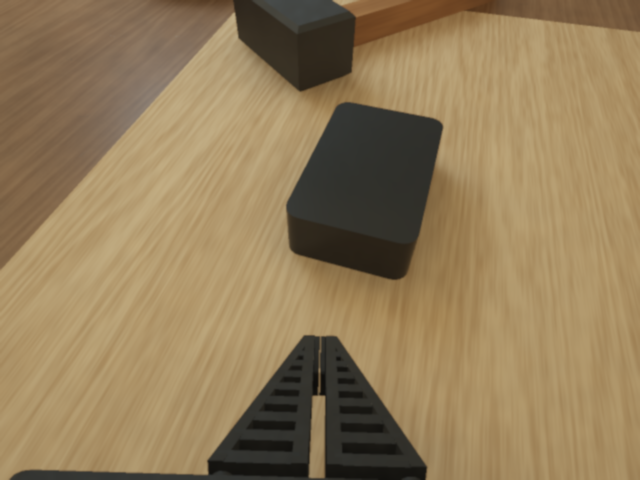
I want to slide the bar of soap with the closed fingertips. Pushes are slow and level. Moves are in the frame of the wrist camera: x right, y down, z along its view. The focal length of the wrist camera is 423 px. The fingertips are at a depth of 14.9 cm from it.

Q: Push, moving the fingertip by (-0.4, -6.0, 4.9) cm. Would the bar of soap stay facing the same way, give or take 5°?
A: No.
